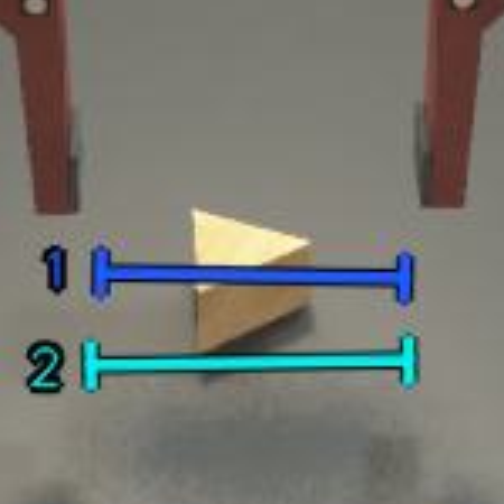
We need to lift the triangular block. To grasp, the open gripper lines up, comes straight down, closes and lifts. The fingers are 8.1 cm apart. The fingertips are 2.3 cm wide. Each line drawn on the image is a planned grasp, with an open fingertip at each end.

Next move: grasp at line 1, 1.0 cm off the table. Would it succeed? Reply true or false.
true
